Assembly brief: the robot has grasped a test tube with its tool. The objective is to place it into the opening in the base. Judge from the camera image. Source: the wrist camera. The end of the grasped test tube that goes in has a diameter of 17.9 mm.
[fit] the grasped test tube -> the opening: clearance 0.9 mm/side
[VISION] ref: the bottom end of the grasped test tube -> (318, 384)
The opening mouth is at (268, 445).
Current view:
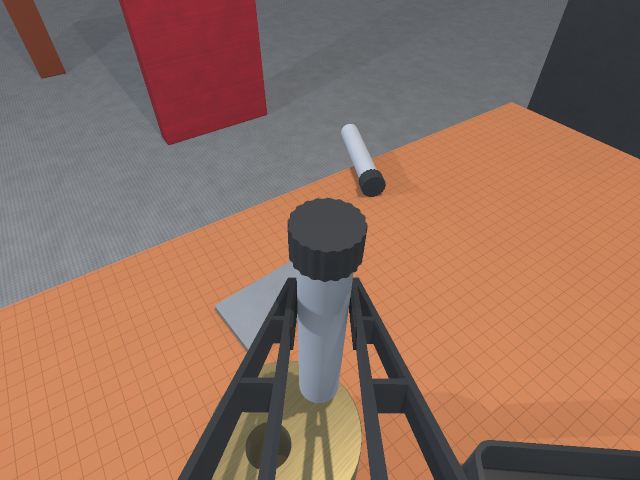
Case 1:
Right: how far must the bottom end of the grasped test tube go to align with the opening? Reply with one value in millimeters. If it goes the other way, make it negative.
-25.3

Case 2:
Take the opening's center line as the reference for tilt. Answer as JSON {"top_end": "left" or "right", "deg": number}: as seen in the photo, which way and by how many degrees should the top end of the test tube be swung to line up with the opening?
{"top_end": "left", "deg": 2}

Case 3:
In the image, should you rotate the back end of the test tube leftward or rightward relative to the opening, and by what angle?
Leftward, 2°

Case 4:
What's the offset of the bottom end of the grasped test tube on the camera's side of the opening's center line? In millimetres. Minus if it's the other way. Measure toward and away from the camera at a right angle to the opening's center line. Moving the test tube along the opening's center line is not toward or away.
-19.3

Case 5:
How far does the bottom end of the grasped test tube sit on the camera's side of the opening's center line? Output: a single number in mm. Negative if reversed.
-19.3
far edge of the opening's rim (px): (266, 422)
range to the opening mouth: 19.4 cm
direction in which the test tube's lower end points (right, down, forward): [-0.02, 0.71, 0.71]
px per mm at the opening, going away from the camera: 2.5
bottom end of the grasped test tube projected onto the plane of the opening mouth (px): (318, 392)
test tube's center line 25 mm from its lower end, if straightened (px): (318, 357)
